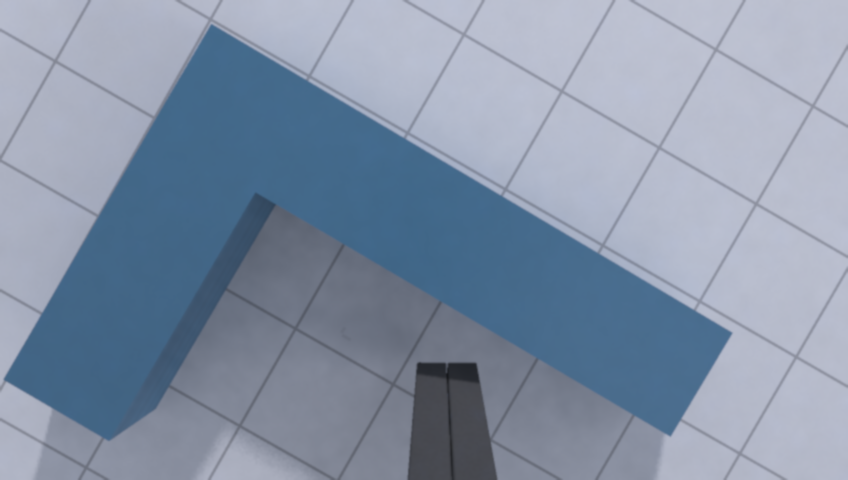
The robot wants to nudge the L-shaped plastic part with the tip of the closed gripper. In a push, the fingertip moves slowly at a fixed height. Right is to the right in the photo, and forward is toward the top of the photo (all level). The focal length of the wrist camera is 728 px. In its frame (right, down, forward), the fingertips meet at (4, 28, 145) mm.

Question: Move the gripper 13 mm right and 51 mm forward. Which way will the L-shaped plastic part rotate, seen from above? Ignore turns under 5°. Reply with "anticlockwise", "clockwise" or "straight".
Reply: anticlockwise

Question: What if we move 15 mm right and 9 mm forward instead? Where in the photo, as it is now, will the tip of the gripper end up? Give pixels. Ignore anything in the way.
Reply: (523, 338)
